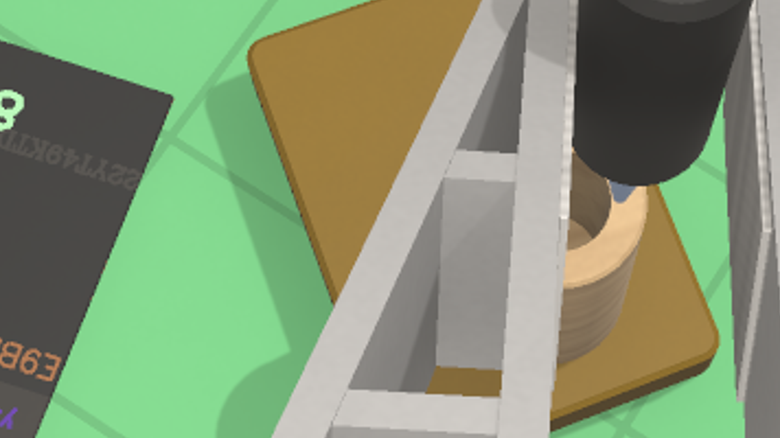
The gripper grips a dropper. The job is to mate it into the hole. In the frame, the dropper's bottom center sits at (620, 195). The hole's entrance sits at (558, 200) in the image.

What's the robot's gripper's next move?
Shift the dropper 5.8 mm left. Then slide it straight in.
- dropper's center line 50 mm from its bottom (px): (659, 17)
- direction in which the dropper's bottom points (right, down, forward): [-0.08, 0.34, 0.94]
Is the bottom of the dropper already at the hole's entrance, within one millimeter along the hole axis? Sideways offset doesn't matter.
no
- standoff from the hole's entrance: 3.6 mm
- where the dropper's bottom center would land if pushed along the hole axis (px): (617, 205)
